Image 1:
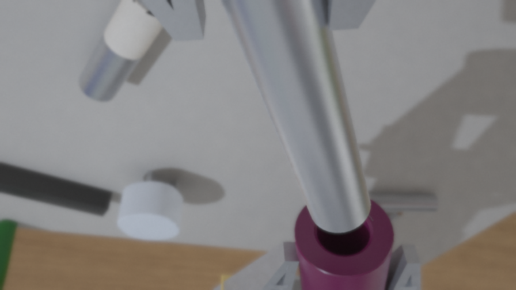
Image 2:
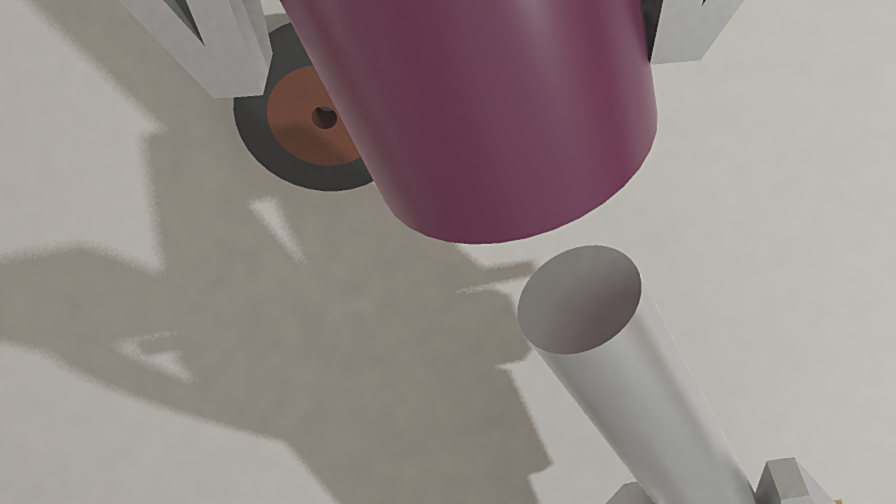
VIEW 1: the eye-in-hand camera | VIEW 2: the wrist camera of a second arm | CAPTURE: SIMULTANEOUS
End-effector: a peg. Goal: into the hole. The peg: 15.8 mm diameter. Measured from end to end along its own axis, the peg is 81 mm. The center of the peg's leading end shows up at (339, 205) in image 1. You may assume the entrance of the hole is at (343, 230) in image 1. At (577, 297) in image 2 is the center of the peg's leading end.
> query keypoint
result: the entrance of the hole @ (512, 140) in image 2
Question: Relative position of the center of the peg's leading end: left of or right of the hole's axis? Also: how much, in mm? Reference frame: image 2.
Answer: right, 1.7 mm

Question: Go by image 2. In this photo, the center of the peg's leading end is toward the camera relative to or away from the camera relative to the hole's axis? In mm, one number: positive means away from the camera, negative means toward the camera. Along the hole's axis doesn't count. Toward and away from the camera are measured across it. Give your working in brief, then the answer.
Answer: Image 2: tip at (577, 297), hole at (512, 140)
Image 1: tip at (339, 205), hole at (343, 230)
Let g be the gap along the axis, d the offset away from image 2's camera, and s the offset to the right in image 2
s ≈ 1.7 mm
In image 2 it looks 20.3 mm out along the axis: 0.79 g - 0.62 d + 0.01 s = 20.3
In image 1 it looks 6.2 mm out along the axis: 0.51 g + 0.86 d - 0.09 s = 6.2
Solving: g = 21.5 mm, d = -5.3 mm
Final answer: -5.3

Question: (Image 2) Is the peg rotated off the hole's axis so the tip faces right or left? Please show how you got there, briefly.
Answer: Tip at (577, 297)
50 mm back along its center line: (685, 465)
If it were straight, that would be at (632, 478)
The difference has a component of 54.7 px right
At about 6.13 px/mm, that's 54.7 / 6.13 = 8.9 mm
Its rear end leans asin(8.9 / 50) = 10° that way, so its tip points left
Final answer: left
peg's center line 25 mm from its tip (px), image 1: (319, 144)
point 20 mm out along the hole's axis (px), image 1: (344, 191)
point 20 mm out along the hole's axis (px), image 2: (551, 261)
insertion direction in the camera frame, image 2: [-0.30, -0.65, -0.70]
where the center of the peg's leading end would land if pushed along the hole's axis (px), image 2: (537, 167)
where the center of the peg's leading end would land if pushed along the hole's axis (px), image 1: (338, 246)
